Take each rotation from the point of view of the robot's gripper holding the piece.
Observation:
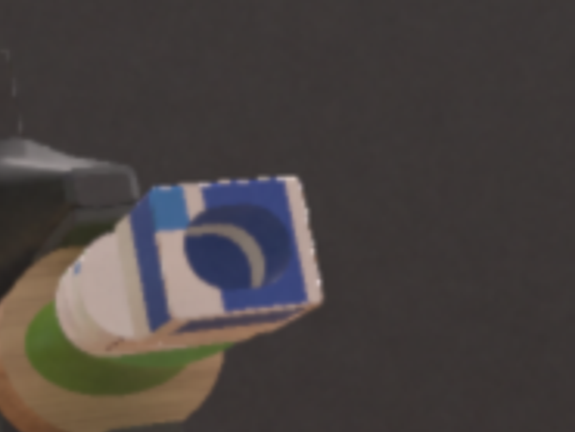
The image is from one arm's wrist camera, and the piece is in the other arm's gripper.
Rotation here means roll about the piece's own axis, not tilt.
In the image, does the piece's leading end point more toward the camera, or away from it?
toward
